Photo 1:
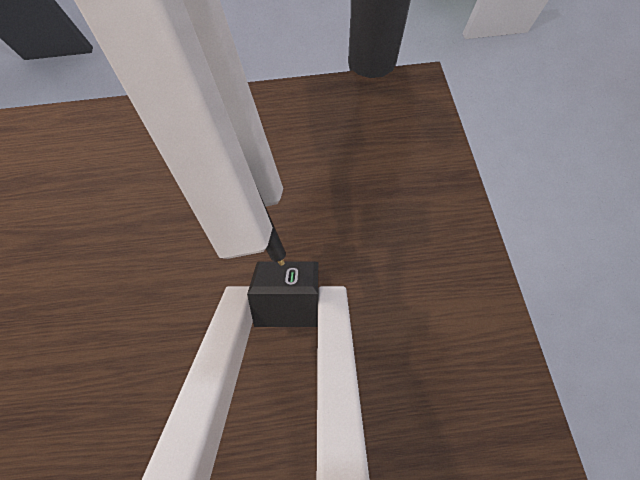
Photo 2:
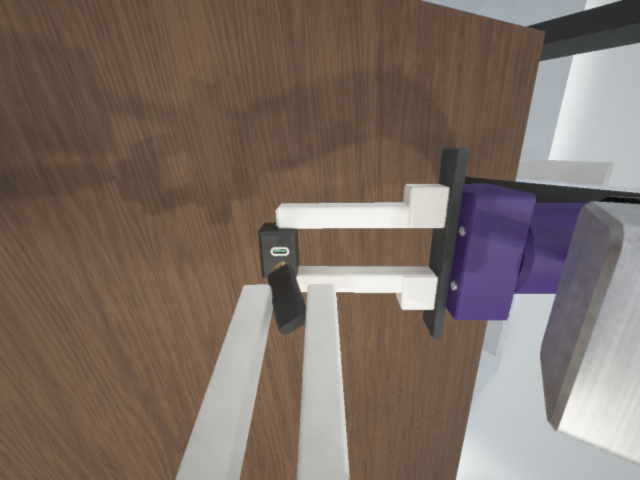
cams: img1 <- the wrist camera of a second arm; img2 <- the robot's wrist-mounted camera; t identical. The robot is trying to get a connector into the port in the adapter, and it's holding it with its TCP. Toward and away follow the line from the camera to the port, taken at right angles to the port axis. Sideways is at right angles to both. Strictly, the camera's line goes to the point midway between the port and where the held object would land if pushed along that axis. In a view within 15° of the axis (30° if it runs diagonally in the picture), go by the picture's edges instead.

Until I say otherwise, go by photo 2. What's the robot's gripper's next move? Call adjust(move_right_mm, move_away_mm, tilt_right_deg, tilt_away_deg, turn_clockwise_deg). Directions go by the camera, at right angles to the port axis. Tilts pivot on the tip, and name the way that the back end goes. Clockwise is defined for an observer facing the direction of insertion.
adjust(-1.9, -4.5, -18, -3, 28)
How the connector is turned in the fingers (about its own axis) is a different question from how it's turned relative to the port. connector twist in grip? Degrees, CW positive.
-26.3°
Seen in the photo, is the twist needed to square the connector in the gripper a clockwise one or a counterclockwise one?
It's a clockwise twist.
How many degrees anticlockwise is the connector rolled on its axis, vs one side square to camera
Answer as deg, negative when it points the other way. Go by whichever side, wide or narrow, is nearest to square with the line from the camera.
19.3
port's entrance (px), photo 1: (291, 275)
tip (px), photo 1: (279, 258)
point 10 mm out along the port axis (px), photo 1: (290, 258)
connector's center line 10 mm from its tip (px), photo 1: (272, 244)
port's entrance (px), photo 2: (279, 251)
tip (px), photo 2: (278, 265)
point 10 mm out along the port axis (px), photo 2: (277, 257)
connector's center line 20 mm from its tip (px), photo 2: (283, 286)
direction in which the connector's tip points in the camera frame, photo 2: [-0.27, -0.46, 0.85]
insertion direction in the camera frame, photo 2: [0.00, -0.32, 0.95]
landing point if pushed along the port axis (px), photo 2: (280, 259)
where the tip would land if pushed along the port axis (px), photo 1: (281, 275)
